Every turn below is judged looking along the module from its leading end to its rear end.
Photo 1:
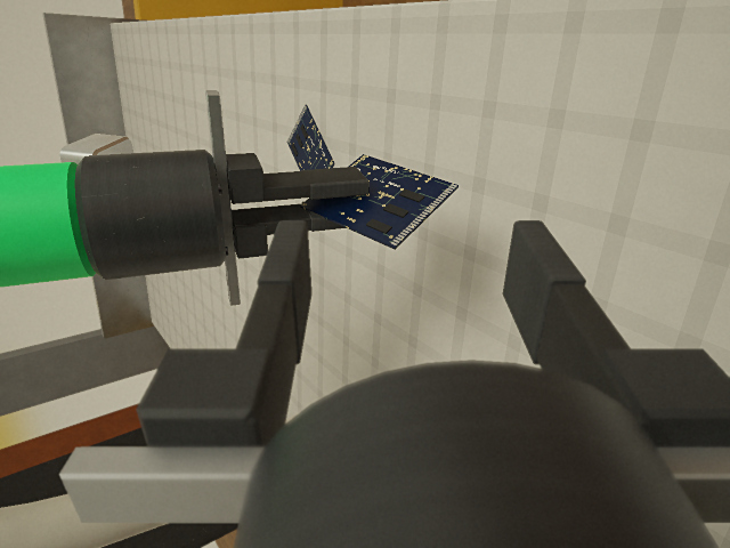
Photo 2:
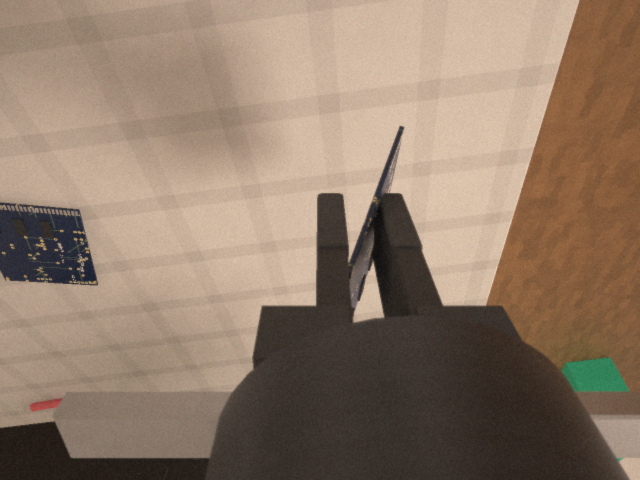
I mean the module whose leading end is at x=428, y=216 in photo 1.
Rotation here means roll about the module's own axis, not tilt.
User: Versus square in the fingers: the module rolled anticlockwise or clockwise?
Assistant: Anticlockwise
